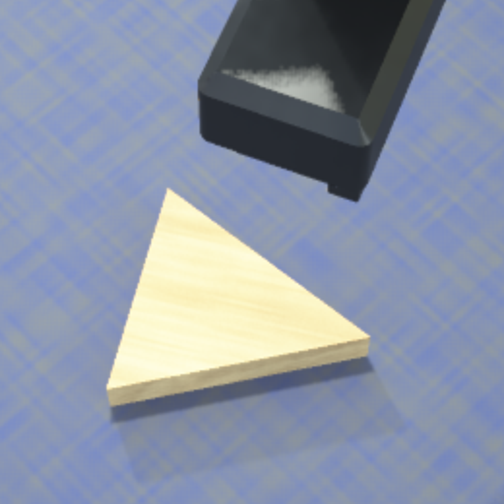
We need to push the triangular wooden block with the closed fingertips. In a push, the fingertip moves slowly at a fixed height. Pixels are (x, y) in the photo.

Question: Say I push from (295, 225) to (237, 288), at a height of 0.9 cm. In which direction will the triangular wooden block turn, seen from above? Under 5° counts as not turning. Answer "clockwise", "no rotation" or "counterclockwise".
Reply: no rotation
